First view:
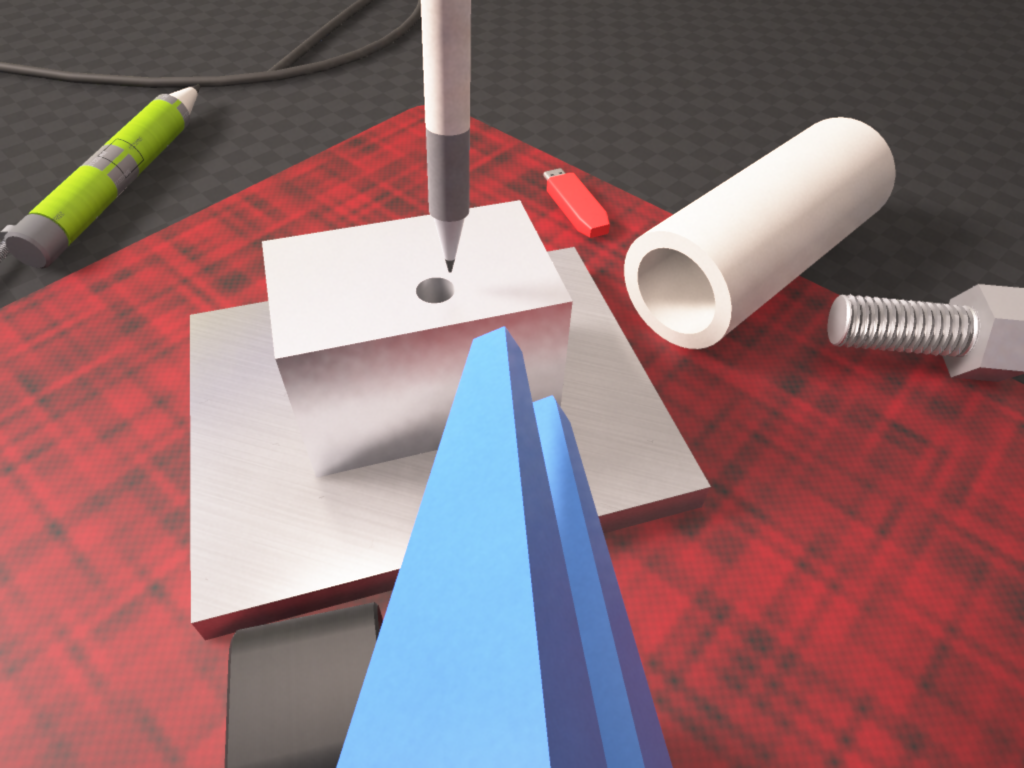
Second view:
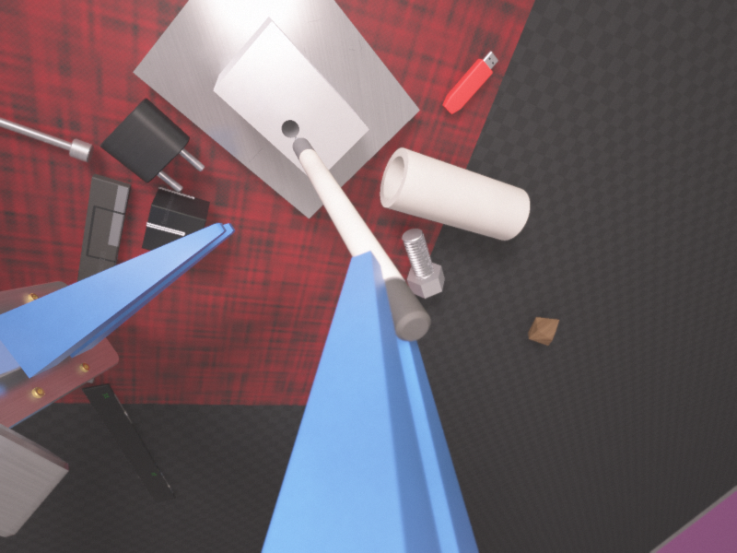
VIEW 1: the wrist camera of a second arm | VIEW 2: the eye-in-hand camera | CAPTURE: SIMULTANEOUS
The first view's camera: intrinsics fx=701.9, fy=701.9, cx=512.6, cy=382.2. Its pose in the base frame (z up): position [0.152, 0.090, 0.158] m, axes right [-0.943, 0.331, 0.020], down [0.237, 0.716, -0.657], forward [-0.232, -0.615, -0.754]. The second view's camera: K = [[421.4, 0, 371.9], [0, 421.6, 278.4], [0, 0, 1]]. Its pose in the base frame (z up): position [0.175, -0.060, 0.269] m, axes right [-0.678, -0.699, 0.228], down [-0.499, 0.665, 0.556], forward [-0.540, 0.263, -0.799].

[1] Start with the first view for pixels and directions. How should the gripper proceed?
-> Tilt the gripped pen's tail end 2 degrees left and 5 degrees to the near side, pivoting on its leading end. Shift the gripped pen 3.5 mm left. Then push it straight in.
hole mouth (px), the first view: (435, 290)
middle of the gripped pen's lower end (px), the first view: (450, 271)
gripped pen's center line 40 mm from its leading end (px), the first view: (447, 86)
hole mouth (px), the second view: (290, 129)
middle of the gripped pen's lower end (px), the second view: (295, 137)
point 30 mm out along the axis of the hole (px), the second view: (295, 147)
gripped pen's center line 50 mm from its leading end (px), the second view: (317, 172)
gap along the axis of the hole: 4.9 mm
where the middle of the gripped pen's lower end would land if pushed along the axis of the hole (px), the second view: (295, 134)
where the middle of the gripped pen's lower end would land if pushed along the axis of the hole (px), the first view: (451, 288)
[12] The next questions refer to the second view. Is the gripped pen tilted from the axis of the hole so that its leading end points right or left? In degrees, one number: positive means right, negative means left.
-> -5
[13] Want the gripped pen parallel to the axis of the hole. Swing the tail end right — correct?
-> no
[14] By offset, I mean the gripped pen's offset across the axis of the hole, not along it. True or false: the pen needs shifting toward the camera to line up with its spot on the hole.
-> True
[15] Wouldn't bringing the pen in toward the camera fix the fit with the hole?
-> Yes
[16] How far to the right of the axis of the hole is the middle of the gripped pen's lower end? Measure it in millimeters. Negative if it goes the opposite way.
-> 1.4
